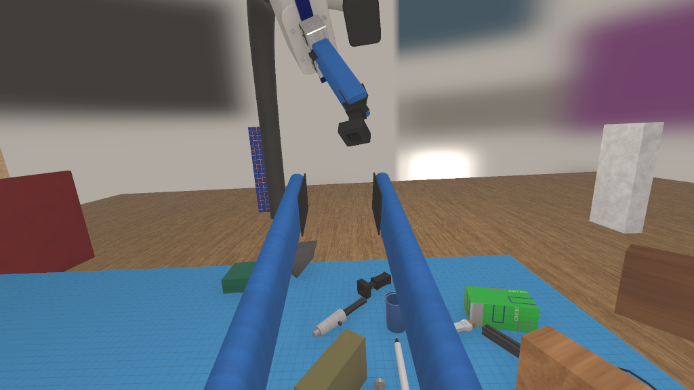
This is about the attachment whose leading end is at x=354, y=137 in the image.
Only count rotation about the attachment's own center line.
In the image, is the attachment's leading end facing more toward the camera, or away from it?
Toward
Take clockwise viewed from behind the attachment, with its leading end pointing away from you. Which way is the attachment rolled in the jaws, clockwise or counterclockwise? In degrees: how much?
Clockwise, 13°
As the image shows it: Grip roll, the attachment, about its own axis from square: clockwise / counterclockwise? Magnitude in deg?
Counterclockwise, 13°
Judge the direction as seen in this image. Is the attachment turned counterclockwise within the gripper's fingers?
Yes
